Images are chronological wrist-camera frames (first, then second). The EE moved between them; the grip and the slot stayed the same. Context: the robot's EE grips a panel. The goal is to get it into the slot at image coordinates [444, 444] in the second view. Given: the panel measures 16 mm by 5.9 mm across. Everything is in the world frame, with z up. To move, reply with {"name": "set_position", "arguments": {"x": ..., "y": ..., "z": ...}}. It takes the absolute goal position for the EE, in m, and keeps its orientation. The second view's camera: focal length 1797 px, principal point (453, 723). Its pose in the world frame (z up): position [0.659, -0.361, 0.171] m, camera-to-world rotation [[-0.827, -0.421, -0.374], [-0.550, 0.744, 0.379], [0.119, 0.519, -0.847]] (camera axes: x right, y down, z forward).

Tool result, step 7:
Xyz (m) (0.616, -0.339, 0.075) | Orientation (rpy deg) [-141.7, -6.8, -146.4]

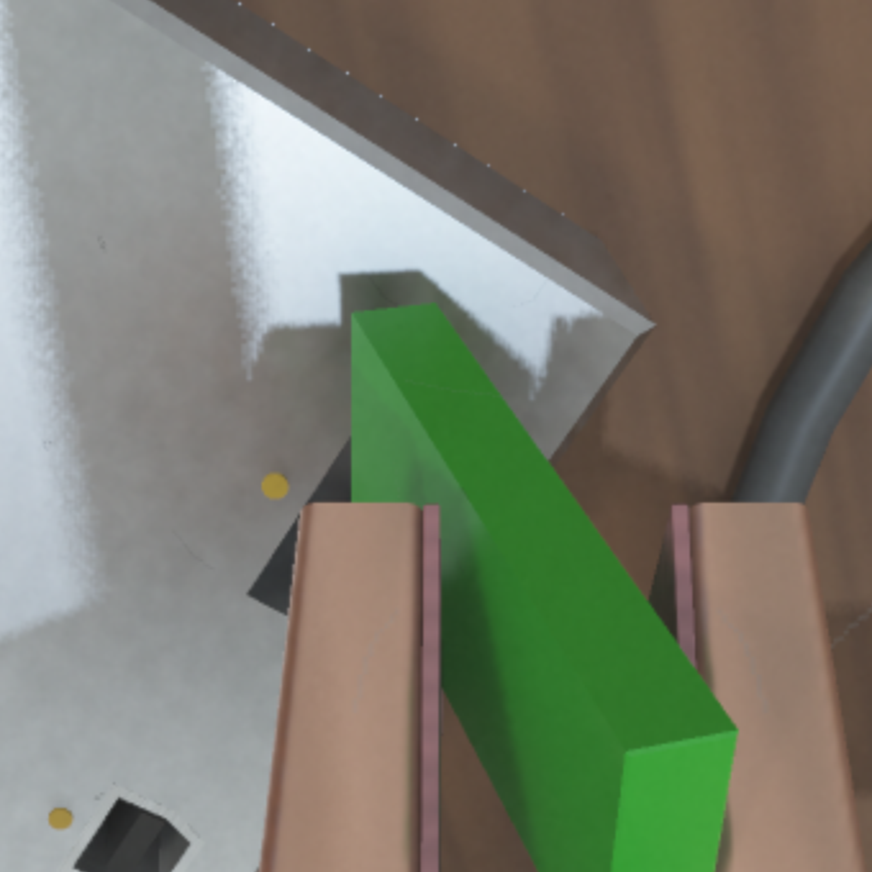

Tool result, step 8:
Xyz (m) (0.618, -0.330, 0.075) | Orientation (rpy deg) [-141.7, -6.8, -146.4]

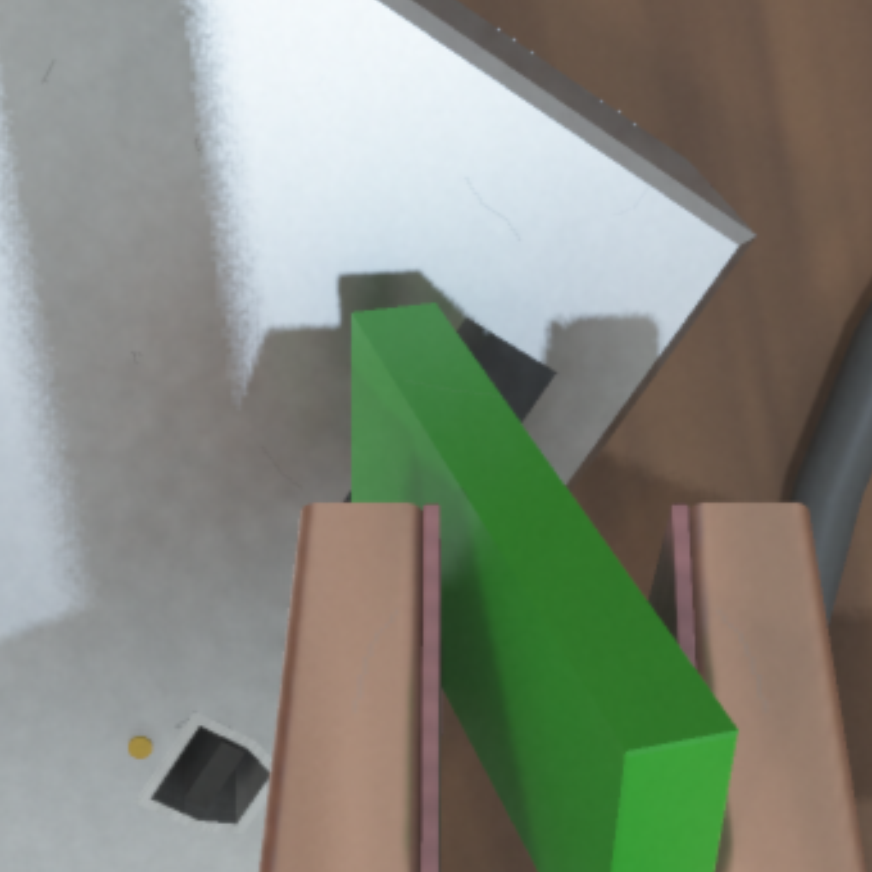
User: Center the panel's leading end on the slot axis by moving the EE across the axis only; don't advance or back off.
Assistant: {"name": "set_position", "arguments": {"x": 0.611, "y": -0.328, "z": 0.075}}

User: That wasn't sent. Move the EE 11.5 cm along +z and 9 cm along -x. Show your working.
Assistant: Now at (0.618, -0.330, 0.075)
Move by (-0.090, 0.000, 0.115)
x: 0.618 - 0.090 = 0.528
y: -0.330 + 0.000 = -0.330
z: 0.075 + 0.115 = 0.190
So: {"name": "set_position", "arguments": {"x": 0.528, "y": -0.330, "z": 0.190}}

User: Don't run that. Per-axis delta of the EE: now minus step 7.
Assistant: (0.002, 0.009, 0.000)
